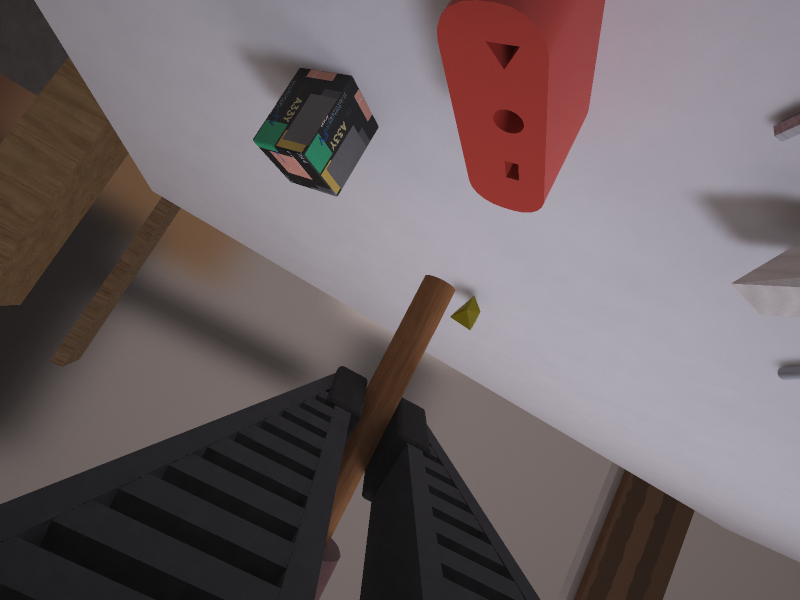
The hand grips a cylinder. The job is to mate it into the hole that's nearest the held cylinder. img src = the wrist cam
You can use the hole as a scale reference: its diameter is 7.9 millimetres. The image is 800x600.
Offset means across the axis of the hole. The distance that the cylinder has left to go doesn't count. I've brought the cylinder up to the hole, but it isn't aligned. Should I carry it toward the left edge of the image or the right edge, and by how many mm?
The left edge, 3 mm
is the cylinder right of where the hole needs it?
yes
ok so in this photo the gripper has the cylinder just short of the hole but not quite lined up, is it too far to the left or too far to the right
too far to the right
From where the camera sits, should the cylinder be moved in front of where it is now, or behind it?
behind
